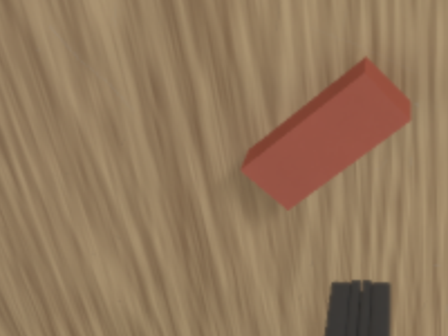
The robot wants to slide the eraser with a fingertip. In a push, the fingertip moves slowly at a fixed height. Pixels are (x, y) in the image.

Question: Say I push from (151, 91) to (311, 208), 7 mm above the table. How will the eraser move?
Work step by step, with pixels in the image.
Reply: In the image, it goes mostly right.
The center of mass is at (325, 135).
The push's line passes below the center of mass.
Pushing right, below the center of mass, turns it counterclockwise.
Answer: It slides, and turns counterclockwise by about 50° (seen from above).
